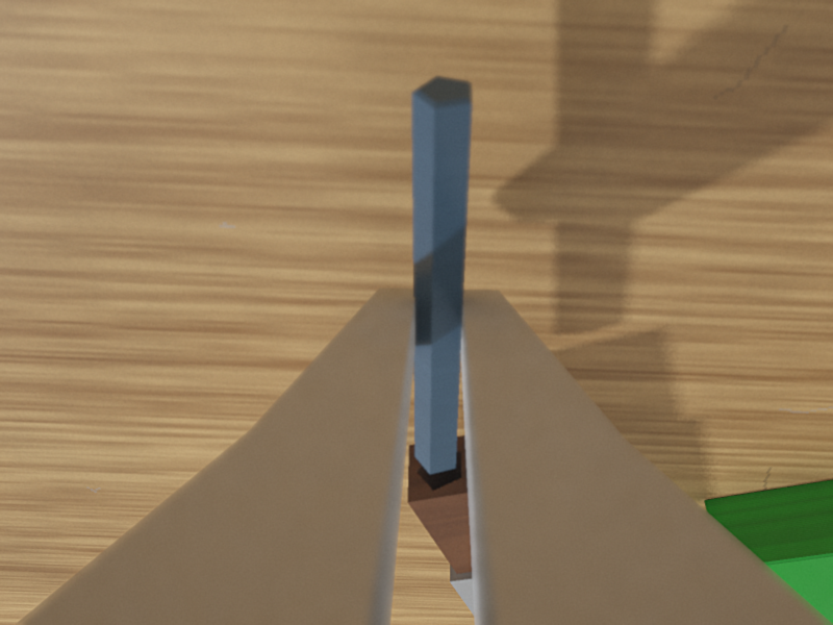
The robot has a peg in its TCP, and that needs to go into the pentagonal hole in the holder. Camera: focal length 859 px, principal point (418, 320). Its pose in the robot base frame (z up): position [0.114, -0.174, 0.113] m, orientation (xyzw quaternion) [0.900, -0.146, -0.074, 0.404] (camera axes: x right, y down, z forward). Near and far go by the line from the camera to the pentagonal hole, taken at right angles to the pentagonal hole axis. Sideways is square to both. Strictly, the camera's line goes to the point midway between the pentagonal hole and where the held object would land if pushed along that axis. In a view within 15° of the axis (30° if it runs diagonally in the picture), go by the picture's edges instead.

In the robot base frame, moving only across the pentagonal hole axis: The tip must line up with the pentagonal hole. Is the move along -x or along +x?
-x
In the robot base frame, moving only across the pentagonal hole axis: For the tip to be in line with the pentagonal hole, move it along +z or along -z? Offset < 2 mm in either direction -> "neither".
neither
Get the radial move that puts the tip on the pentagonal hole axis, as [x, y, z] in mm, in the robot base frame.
[-0.7, 0.0, -0.8]
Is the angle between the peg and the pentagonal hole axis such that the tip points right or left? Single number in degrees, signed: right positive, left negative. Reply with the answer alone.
-19
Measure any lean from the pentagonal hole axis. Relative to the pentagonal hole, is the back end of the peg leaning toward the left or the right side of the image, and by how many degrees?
Toward the right side, 19 degrees
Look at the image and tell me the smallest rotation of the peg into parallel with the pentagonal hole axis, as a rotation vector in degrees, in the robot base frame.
[5, 0, 19]
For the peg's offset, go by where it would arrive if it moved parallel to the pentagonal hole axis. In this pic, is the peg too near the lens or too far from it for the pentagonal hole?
Too near
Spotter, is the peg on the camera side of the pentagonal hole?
Yes
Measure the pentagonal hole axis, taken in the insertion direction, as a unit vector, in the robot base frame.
[0.00, -1.00, 0.00]
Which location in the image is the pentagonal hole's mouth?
(440, 467)
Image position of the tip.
(437, 458)
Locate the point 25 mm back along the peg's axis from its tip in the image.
(439, 370)
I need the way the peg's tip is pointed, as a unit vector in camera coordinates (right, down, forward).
[0.00, 0.72, 0.69]
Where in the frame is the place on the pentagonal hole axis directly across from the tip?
(433, 455)
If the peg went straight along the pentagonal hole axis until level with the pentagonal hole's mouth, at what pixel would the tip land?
(444, 470)
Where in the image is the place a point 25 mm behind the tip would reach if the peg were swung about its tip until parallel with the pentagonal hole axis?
(392, 383)
